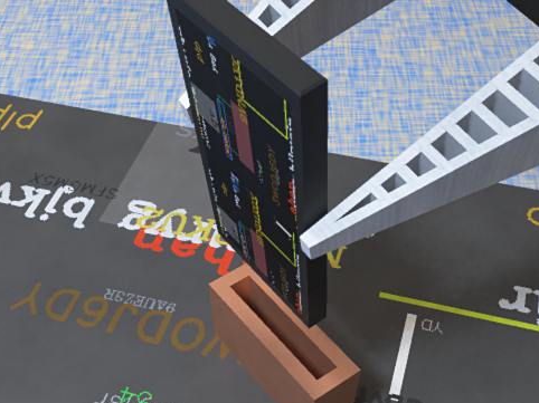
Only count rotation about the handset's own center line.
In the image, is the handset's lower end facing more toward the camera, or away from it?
Away

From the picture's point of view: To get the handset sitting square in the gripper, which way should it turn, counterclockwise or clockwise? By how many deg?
Clockwise, 1°

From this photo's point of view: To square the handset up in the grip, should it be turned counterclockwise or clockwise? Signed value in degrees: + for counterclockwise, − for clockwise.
-1

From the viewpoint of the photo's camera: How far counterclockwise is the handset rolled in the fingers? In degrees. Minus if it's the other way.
1
